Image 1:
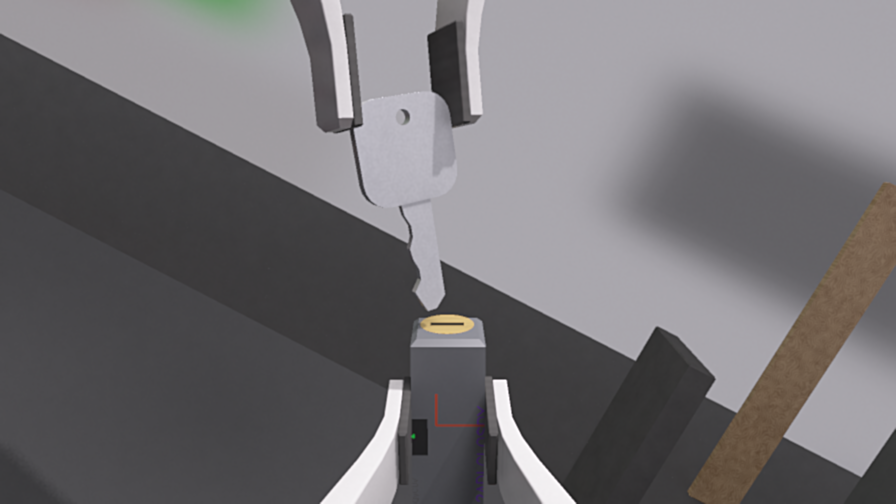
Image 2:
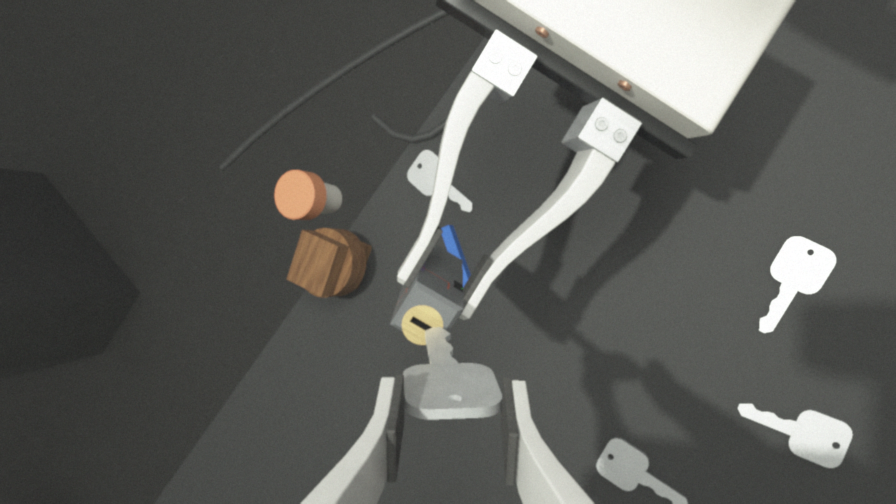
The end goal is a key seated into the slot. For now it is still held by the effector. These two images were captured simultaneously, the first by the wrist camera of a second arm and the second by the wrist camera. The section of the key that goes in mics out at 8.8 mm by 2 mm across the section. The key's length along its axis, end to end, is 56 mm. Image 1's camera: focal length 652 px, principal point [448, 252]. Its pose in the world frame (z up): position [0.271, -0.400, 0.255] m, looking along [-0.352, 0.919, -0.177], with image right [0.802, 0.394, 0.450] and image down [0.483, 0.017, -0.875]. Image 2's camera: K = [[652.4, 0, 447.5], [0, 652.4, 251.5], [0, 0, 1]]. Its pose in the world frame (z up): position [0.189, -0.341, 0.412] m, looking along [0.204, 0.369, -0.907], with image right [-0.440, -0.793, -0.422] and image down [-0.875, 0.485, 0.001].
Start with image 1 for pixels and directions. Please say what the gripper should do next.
Tilt the key's tail end 8° right, pivoting on its tip. Turn it 30° clockwise, as seen from its tail end. Shift the key 4.5 mm right and 2.9 mm to the far side. Then push it straight in.
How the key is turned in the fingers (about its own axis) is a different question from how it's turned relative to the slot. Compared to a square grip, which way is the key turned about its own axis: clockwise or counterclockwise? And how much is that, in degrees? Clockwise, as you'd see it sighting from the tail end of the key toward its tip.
0°
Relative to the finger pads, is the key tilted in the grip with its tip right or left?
Right
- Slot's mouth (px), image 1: [447, 324]
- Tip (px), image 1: [430, 308]
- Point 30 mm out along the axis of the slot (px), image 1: [447, 216]
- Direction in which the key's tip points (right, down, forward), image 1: [0.14, 0.96, 0.25]
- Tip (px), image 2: [436, 329]
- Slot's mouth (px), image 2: [422, 325]
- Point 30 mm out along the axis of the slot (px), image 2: [417, 356]
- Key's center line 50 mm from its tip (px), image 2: [453, 401]
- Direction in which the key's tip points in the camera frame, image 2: [-0.11, -0.28, 0.95]
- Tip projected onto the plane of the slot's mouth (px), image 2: [437, 324]
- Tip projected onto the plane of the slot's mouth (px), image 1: [430, 327]
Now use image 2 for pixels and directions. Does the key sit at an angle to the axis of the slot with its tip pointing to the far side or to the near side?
Near side
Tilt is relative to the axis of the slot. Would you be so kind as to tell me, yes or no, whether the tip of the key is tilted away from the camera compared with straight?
No
